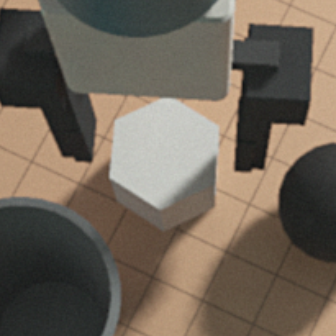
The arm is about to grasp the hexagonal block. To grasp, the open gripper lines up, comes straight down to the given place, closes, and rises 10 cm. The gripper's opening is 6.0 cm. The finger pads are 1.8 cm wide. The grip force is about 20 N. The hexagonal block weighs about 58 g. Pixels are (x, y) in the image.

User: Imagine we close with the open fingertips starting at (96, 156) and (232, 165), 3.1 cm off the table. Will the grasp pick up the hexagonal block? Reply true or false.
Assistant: true
